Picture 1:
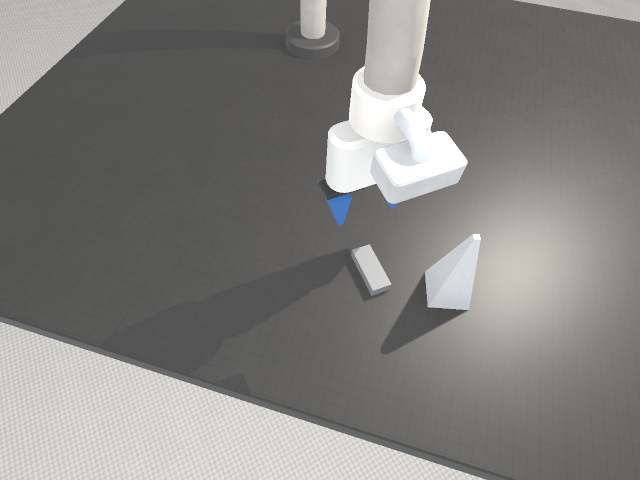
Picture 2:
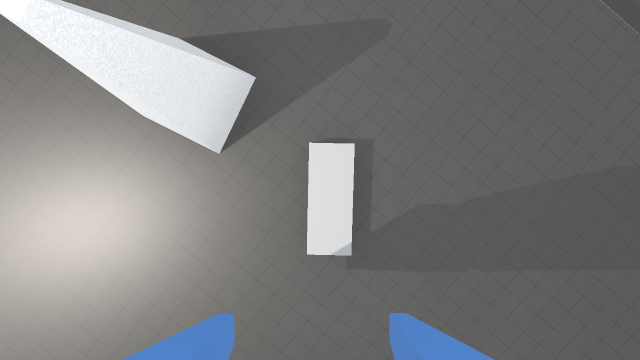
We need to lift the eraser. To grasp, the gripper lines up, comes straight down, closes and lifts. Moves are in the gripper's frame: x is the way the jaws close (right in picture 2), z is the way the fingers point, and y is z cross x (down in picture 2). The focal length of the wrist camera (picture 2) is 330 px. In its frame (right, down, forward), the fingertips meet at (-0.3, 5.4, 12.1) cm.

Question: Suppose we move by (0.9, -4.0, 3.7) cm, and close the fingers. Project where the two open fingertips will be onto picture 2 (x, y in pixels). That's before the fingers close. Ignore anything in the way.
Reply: (272, 205) and (393, 204)

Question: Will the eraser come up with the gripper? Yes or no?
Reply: No

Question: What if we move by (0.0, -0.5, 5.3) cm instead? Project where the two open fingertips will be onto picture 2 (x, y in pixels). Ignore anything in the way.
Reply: (260, 268) and (369, 267)

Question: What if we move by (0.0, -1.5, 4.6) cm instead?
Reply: (258, 252) and (371, 251)

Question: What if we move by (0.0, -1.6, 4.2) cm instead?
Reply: (256, 252) and (372, 252)
